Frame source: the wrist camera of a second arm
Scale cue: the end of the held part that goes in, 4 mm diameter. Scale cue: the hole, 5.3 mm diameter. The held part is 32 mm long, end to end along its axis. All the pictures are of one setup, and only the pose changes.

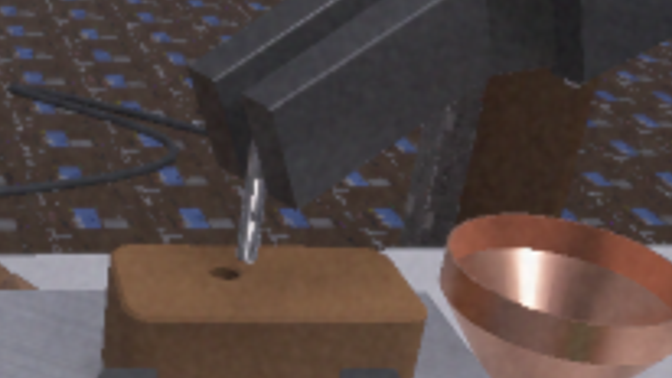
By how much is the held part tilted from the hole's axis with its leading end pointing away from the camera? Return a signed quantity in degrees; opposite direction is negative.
3
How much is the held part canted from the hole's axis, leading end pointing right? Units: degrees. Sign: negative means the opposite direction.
0
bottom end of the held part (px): (246, 257)
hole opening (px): (224, 271)
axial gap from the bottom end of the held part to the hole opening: 0 mm

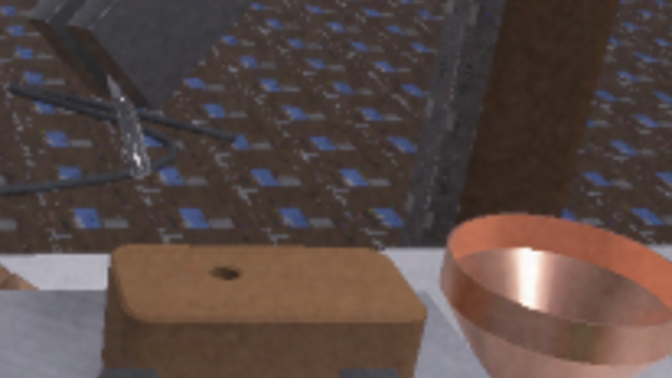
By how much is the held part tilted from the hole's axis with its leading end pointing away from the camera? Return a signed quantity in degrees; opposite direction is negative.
1
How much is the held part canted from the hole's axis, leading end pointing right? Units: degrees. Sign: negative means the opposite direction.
18
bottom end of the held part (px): (142, 173)
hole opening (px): (224, 271)
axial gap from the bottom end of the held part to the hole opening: 5 mm

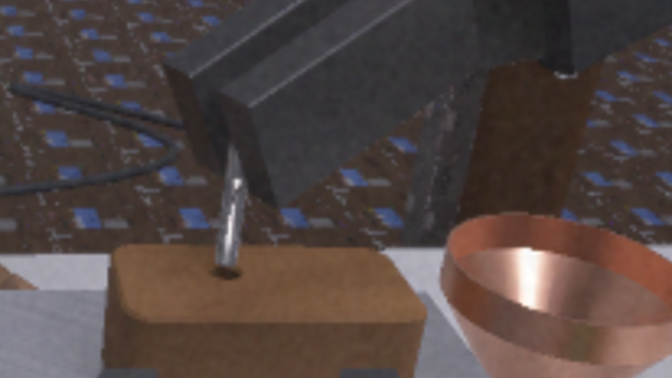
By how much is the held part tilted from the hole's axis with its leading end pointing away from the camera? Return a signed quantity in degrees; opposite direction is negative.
0
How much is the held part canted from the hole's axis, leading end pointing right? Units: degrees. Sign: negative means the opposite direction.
0
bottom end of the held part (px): (225, 262)
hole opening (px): (224, 271)
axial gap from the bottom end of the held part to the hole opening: 2 mm

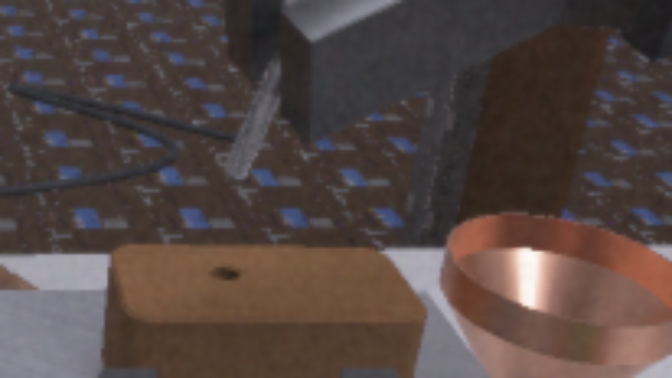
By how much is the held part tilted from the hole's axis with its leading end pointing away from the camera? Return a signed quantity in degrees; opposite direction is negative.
13
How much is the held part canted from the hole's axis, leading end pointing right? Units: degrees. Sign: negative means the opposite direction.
-14
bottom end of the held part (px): (234, 172)
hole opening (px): (224, 271)
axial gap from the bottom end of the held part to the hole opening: 23 mm

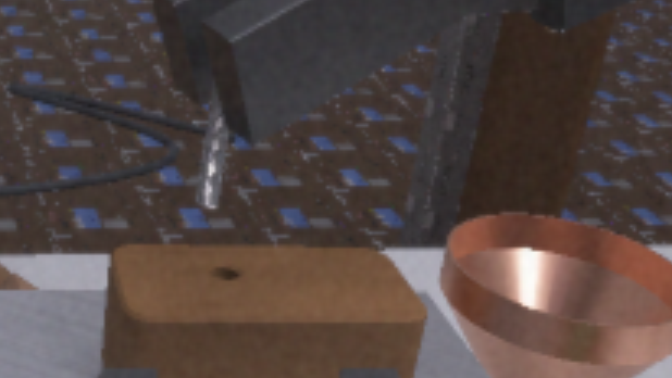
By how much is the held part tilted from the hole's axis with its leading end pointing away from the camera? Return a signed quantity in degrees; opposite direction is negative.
-1
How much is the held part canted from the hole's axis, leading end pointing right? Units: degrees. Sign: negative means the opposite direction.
-1
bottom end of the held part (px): (206, 203)
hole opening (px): (224, 271)
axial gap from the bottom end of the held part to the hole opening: 13 mm

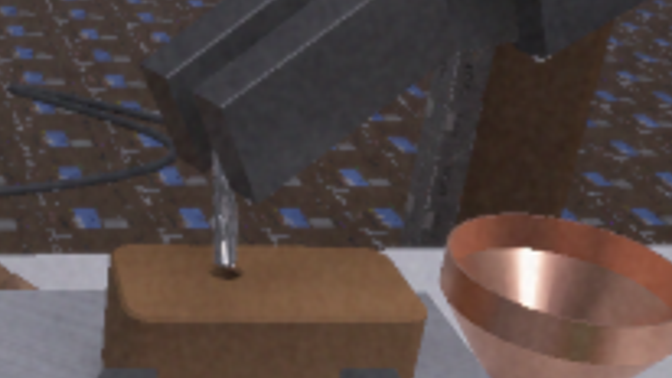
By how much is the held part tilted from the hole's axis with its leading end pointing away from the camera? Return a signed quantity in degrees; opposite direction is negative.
-3
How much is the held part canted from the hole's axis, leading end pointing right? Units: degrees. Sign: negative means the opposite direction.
8
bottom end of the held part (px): (225, 263)
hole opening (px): (224, 271)
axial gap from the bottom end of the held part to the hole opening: 1 mm

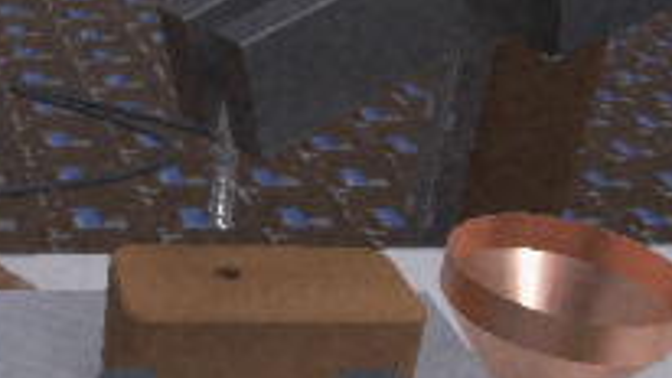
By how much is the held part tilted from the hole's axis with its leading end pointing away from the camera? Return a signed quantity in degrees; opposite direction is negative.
-10
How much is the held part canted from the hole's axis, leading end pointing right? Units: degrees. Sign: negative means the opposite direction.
1
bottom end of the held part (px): (219, 225)
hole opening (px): (224, 271)
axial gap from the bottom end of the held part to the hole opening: 9 mm

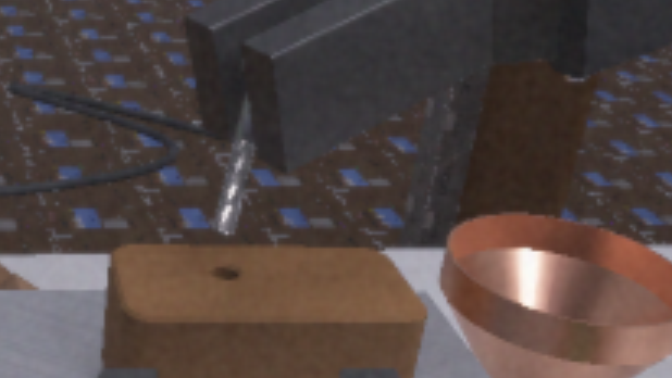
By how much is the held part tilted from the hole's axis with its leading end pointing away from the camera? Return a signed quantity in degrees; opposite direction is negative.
-5
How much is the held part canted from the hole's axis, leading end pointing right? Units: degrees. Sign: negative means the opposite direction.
-6
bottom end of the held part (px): (223, 229)
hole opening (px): (224, 271)
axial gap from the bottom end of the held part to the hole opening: 8 mm
